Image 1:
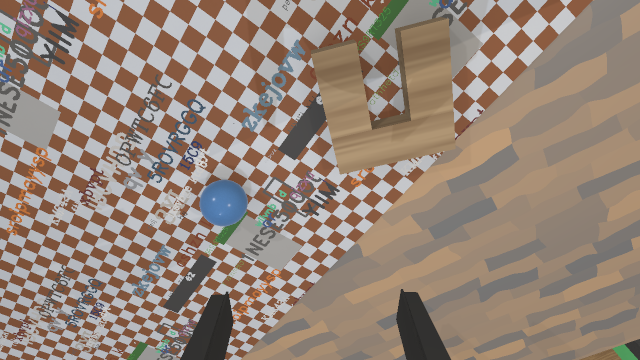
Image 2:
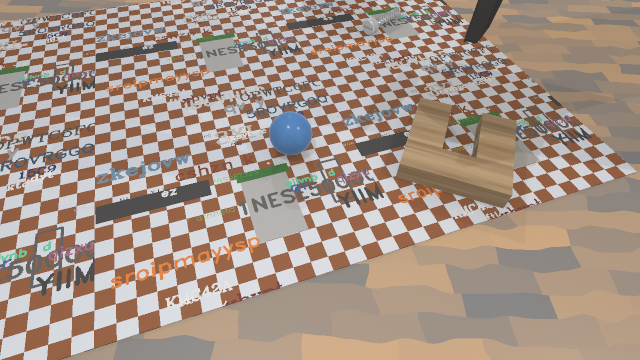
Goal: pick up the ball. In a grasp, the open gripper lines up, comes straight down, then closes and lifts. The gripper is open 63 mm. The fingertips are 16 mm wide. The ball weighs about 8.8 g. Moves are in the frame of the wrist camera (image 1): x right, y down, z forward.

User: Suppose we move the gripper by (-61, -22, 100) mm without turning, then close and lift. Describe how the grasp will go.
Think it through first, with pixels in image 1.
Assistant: Open fingertips: (179, 218) and (274, 217)
Their height above the table: 15 mm
Way in: clear.
The fingers overlap it by 15 mm from their tips.
Width at the pads: 29 mm
Once gripped, the pads press on it about 20° from head-on.
Weight: about 8.8 g
Center of mass: (224, 202), 9 mm horizontally from the middle of where it's gripped
The pads can hold that.
Answer: It's held firmly, and lifts cleanly.

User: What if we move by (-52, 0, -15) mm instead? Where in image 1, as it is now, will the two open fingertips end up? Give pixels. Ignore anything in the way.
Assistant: (63, 323) and (253, 320)

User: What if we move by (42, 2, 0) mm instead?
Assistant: (343, 311) and (509, 309)
